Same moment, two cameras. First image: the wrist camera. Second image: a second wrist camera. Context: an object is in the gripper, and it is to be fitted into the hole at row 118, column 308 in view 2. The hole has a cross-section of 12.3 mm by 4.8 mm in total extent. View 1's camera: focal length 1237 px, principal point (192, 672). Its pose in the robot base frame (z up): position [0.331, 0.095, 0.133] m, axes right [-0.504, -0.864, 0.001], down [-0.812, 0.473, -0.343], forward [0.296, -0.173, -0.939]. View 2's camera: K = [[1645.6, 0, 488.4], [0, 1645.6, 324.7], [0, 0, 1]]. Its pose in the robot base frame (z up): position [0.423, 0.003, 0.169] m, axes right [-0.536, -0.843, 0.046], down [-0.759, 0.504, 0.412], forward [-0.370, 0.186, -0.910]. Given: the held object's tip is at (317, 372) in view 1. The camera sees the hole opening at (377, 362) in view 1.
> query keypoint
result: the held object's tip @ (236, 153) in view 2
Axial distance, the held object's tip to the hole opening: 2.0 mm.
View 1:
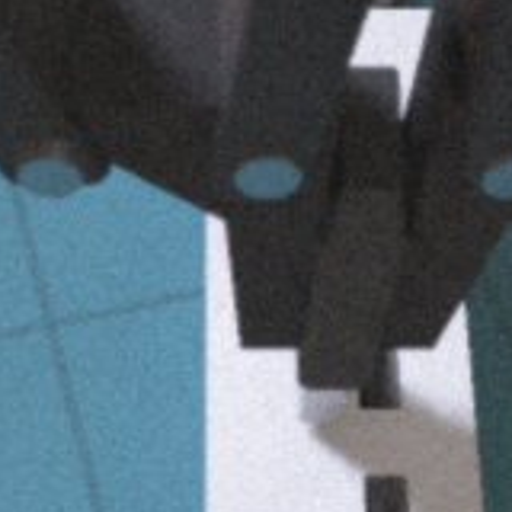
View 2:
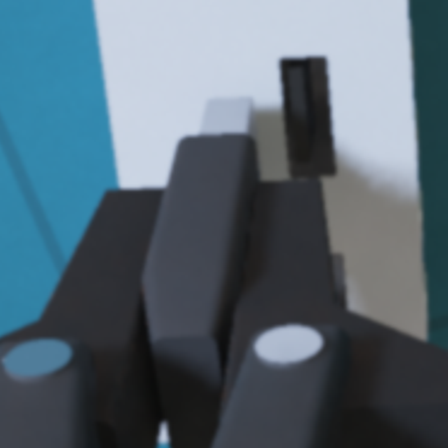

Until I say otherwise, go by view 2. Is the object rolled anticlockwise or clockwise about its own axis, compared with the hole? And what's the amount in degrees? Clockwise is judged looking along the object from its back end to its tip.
0°
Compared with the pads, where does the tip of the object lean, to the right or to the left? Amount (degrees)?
0°
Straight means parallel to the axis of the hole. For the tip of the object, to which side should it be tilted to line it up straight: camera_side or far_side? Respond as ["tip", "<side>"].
["tip", "far_side"]
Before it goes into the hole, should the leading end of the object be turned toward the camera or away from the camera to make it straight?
away
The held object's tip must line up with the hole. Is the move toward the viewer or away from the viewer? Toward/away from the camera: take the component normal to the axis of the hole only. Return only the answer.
toward
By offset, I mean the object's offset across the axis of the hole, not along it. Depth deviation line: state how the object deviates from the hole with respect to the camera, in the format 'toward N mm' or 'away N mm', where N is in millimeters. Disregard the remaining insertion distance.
away 4.6 mm
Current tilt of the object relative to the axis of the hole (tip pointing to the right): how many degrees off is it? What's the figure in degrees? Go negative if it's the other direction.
-2
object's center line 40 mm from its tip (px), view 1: (368, 139)
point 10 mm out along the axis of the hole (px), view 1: (391, 306)
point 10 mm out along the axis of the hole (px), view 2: (302, 150)
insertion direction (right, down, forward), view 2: [-0.05, -0.41, 0.91]
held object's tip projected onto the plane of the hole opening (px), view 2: (238, 147)
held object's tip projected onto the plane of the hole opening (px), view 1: (316, 382)
